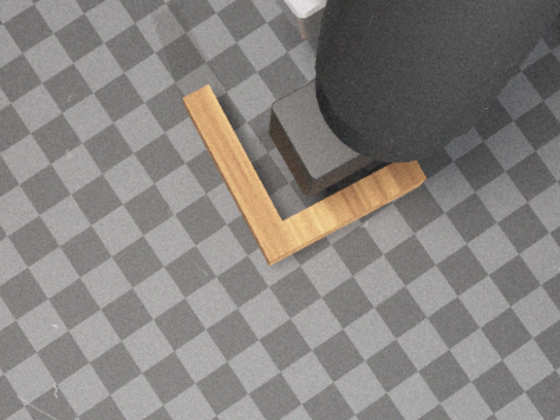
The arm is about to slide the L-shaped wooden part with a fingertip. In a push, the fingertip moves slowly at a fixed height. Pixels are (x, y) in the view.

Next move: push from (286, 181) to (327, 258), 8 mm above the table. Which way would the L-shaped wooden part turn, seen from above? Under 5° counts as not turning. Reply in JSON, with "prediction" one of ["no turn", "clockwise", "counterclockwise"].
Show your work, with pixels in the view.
In the view, it goes mostly down.
The center of mass is at (289, 188).
The push's line passes through the center of mass.
Pushing down, through the center of mass, slides it with almost no turn.
Answer: {"prediction": "no turn"}
